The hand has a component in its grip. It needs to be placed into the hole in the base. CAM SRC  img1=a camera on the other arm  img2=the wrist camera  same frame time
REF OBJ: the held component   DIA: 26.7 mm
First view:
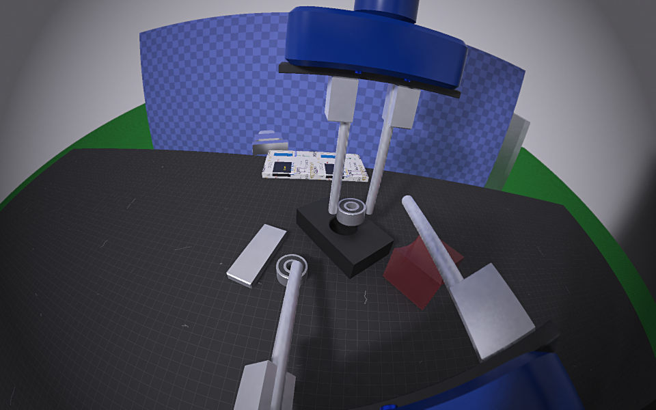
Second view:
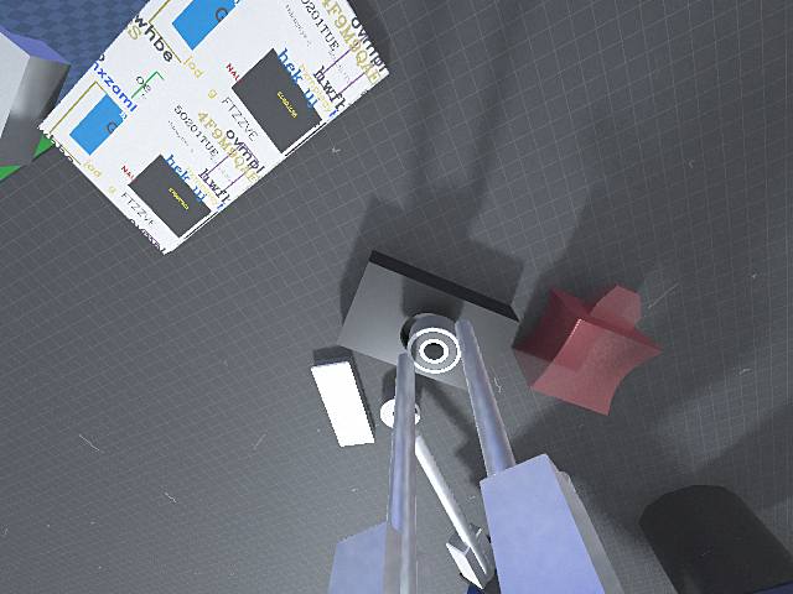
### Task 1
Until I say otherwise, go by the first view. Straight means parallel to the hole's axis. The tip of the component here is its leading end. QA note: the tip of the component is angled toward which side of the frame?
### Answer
Right
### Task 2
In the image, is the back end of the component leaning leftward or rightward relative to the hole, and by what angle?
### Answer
Leftward, 5.2°
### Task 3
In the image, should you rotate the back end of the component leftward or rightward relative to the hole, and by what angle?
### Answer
Rightward, 5.2°
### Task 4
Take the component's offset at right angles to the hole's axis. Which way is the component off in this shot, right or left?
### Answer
It's off to the right.
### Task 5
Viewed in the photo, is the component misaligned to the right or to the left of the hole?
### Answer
Right
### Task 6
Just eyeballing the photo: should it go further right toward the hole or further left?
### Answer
It should go further left.
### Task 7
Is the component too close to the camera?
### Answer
No.
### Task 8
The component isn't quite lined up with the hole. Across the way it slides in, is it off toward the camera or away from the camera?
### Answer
away
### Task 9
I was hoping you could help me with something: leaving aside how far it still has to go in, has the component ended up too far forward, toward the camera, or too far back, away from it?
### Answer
back
